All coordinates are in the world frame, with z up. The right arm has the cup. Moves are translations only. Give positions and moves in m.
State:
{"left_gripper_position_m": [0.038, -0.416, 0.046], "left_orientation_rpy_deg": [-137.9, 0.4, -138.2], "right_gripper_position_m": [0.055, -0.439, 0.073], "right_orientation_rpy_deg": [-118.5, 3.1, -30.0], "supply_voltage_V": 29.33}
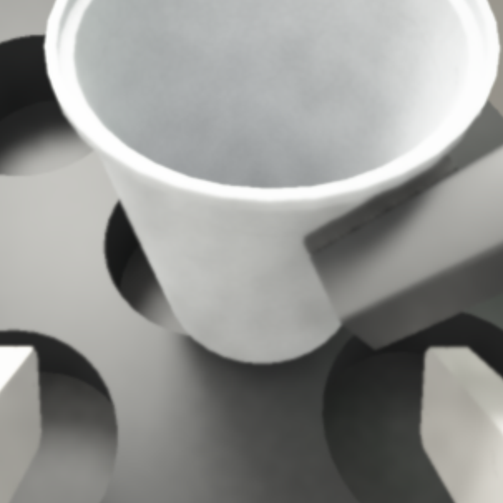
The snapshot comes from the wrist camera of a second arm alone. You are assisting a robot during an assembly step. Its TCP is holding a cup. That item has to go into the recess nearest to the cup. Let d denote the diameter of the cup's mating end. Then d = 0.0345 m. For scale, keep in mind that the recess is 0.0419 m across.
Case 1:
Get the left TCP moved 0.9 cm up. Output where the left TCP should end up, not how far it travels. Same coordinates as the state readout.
[0.038, -0.416, 0.055]
